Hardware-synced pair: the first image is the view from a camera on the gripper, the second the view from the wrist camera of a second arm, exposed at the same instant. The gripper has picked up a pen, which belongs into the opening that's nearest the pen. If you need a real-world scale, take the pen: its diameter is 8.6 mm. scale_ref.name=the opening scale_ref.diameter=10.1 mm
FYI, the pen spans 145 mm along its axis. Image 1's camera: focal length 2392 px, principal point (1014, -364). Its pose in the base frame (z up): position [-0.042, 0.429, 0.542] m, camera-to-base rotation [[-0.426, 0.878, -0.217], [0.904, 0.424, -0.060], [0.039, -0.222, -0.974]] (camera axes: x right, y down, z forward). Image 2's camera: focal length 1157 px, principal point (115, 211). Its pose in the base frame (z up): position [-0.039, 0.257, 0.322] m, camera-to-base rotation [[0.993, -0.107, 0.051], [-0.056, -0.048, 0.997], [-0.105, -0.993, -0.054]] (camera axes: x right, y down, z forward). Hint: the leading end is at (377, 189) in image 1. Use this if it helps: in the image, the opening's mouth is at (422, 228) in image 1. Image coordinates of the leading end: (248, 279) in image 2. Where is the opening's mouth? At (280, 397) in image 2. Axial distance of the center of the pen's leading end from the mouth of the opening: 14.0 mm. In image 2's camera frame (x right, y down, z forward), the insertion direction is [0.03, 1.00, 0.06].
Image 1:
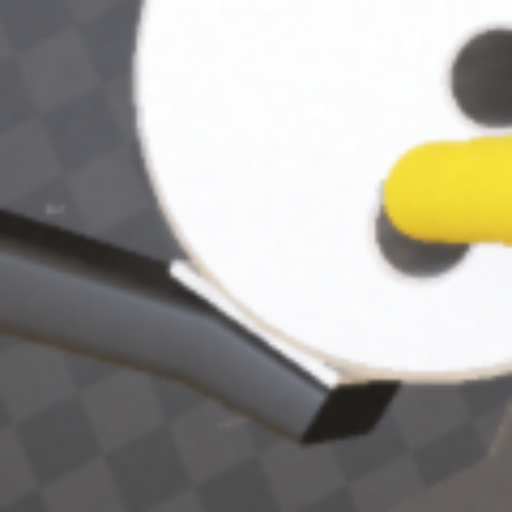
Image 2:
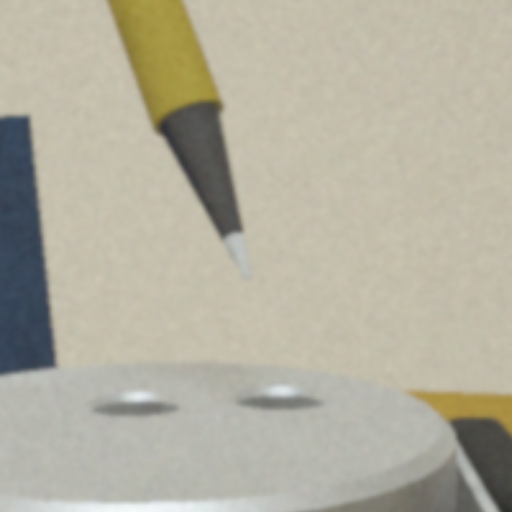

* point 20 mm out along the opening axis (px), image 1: (369, 246)
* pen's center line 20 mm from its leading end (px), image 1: (431, 190)
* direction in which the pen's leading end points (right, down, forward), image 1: [-0.47, 0.20, 0.86]
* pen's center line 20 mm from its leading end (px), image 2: (189, 121)
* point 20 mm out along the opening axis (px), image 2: (276, 221)
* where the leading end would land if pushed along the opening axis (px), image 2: (251, 405)
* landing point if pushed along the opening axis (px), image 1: (413, 180)
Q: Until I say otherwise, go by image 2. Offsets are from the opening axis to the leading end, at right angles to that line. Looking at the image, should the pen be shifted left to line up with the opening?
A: No
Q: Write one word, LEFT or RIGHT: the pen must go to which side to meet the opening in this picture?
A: RIGHT
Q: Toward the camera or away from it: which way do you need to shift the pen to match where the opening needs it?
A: Away
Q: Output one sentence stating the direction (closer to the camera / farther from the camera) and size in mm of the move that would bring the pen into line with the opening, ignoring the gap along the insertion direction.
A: Move it 4 mm farther from the camera.
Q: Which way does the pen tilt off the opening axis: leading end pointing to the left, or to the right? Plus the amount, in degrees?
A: 19 degrees right
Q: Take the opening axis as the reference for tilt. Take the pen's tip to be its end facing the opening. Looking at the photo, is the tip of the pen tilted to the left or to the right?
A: To the right.
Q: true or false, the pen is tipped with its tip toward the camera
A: true
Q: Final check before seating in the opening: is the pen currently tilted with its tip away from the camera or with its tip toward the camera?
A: It is tilted with its tip 21° toward the camera.
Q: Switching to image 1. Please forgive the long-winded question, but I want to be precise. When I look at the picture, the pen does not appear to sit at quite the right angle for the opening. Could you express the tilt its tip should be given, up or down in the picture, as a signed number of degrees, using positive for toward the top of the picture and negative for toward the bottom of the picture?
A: +3°
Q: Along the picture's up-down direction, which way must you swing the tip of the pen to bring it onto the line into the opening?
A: Upward
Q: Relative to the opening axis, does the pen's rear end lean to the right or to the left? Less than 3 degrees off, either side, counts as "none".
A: right
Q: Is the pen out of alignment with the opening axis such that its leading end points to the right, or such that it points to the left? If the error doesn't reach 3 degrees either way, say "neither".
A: left
